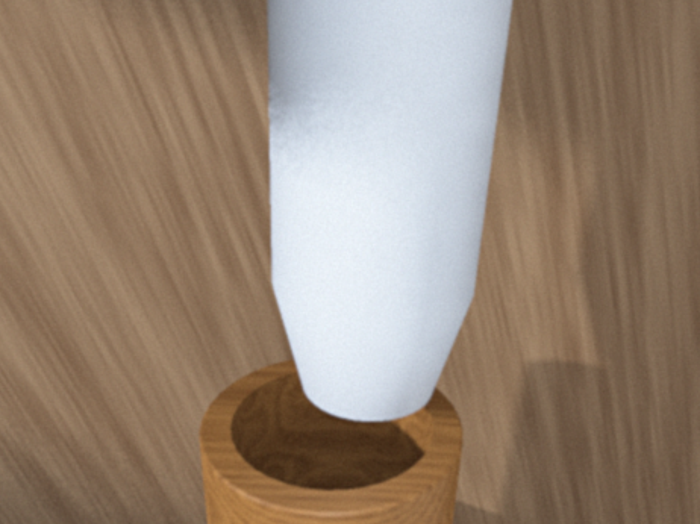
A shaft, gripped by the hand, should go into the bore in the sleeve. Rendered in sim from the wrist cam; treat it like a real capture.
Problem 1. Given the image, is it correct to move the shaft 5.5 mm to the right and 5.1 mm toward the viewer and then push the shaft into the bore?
No. That move goes the wrong way. Move the shaft 5.5 mm to the left and 5.1 mm toward the viewer. Then slide it straight in.
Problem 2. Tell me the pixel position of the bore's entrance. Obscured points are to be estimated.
(333, 422)
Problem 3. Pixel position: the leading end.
(368, 383)
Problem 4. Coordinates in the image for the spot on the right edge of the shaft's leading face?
(432, 385)
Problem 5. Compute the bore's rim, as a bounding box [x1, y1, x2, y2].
[230, 368, 433, 490]
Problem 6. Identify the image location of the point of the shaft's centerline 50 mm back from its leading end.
(386, 72)
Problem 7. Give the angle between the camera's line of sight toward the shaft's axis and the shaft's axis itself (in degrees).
57.5°
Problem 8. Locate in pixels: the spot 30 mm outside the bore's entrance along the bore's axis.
(336, 254)
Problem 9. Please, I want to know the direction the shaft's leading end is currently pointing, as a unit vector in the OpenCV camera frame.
[-0.07, 0.87, 0.49]
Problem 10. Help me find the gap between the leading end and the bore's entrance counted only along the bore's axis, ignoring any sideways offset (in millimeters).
4.5 mm
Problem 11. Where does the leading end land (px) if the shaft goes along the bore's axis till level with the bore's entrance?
(367, 405)
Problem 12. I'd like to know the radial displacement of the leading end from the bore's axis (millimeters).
7.5 mm
